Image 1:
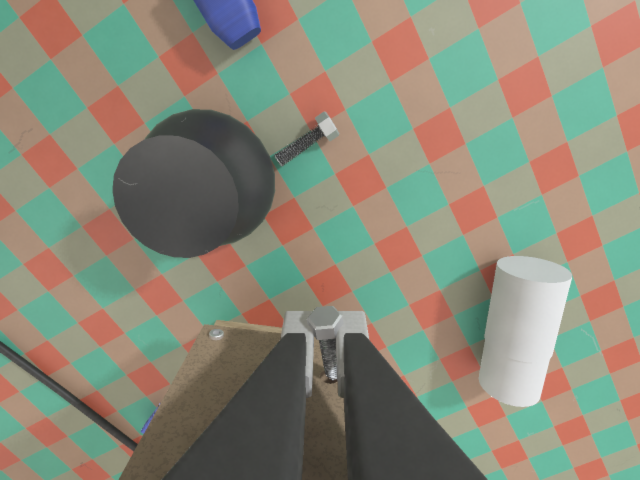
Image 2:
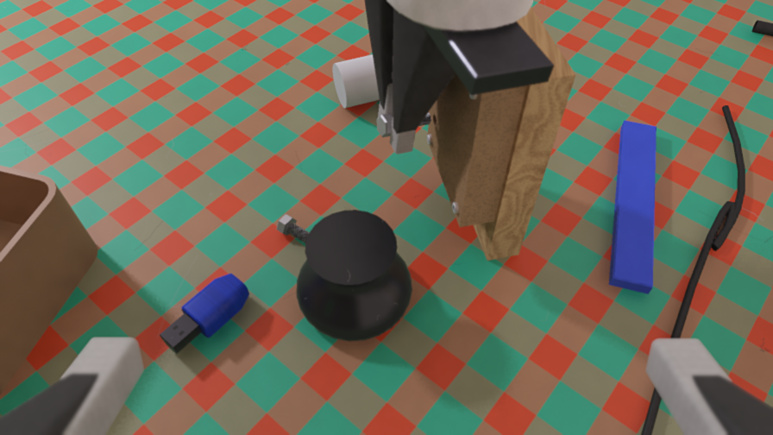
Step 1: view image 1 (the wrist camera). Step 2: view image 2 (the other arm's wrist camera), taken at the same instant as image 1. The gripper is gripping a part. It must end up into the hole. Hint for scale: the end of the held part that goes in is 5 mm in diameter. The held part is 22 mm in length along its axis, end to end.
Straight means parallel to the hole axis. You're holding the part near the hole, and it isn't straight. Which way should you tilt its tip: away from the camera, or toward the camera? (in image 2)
toward

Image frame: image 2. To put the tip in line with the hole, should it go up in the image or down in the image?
Down

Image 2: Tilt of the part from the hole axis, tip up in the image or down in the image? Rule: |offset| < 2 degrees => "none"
none
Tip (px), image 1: (333,372)
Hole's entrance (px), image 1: (329,376)
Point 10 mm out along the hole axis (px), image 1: (334,347)
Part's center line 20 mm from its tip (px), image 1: (325,321)
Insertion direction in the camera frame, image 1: [-0.14, 0.93, 0.33]
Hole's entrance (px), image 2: (434,120)
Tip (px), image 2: (428,118)
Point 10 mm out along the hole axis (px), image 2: (410,124)
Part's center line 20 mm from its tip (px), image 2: (385,125)
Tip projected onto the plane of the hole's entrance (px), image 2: (434,117)
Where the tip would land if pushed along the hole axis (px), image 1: (332,380)

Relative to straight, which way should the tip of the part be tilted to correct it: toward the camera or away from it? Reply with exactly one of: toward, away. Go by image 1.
toward

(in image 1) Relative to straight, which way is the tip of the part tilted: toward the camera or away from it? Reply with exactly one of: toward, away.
away

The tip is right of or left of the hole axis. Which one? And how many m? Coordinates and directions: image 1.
Right, 0.001 m

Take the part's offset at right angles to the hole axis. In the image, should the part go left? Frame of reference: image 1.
Yes
